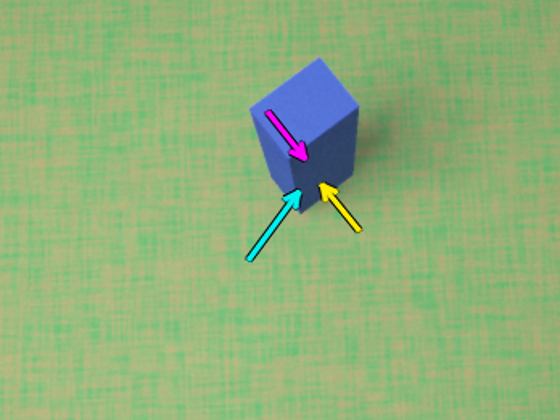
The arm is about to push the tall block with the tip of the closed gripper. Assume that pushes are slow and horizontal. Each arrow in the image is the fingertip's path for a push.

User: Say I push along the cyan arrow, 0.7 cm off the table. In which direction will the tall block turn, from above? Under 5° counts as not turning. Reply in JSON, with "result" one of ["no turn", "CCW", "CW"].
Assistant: {"result": "no turn"}
